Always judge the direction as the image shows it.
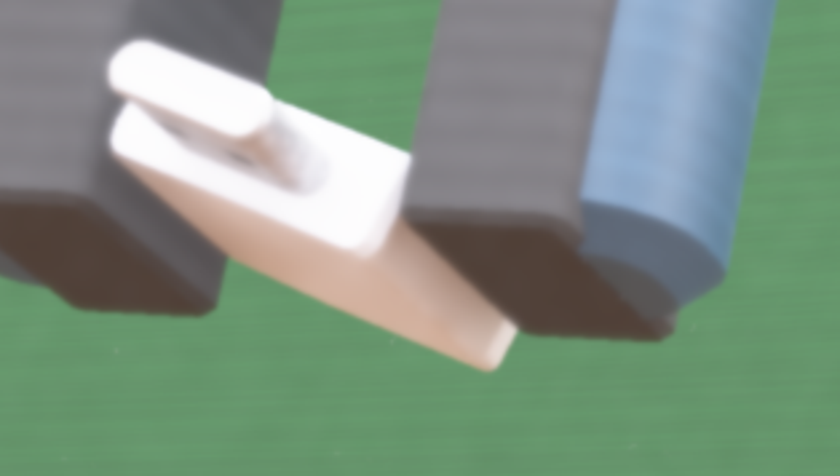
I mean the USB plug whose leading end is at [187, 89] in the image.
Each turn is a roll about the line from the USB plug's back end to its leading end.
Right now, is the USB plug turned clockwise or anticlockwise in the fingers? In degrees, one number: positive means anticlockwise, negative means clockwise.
-18

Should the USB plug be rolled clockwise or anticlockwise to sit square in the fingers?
anticlockwise
